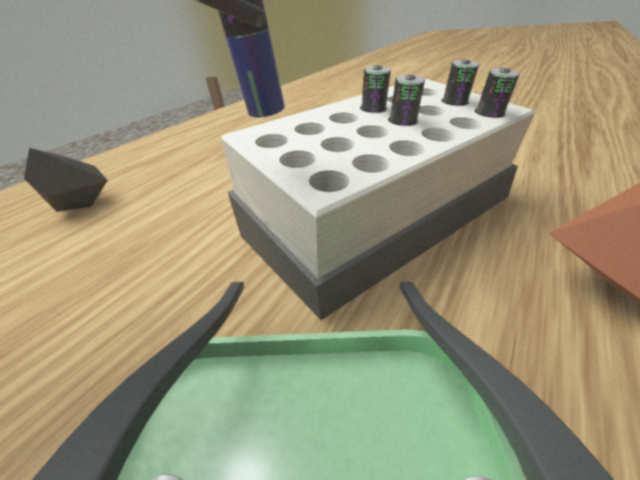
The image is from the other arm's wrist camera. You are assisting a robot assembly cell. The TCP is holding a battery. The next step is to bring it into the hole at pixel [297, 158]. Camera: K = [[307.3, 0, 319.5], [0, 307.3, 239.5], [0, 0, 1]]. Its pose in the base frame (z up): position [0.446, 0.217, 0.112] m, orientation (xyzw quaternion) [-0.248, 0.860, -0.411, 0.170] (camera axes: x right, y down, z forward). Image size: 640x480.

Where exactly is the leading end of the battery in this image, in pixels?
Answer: (267, 111)
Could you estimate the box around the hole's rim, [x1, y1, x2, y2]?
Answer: [279, 149, 316, 168]
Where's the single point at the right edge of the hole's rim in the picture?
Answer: (316, 157)
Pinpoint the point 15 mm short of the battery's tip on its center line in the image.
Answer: (255, 67)
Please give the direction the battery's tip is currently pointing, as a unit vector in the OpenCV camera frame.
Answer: [0.14, 0.74, 0.65]
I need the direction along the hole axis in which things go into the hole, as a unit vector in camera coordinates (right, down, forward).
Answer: [0.01, 0.73, 0.68]
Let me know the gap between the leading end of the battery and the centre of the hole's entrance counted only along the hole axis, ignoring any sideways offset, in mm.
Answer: 21.5
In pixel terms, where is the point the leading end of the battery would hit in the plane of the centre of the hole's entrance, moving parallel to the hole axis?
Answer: (273, 162)
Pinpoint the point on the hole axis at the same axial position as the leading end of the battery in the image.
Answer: (294, 107)
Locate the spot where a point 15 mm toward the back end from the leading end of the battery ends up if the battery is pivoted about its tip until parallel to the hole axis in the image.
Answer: (261, 66)
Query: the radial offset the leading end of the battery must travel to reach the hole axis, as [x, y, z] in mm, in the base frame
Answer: [-6.4, -8.3, -0.4]
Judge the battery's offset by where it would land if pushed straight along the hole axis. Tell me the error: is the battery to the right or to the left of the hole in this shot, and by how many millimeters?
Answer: To the left, 10.3 millimeters
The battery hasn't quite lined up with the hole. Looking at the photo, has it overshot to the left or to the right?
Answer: It has overshot to the left.
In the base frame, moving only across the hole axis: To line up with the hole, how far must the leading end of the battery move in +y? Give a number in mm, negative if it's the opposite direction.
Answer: -8.3
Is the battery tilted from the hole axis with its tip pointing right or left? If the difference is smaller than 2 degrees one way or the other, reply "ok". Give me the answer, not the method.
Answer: Right
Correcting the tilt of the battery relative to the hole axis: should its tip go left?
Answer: Yes
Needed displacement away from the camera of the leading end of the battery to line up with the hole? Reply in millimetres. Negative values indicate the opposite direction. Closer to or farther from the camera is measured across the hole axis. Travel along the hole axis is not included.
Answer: 1.9
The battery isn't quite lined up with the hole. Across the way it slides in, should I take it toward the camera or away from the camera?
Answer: away
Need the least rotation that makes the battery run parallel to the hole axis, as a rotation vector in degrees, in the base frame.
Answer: [3, -7, 1]
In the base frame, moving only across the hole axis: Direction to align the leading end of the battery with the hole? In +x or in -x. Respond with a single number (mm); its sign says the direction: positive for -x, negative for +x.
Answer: 6.4
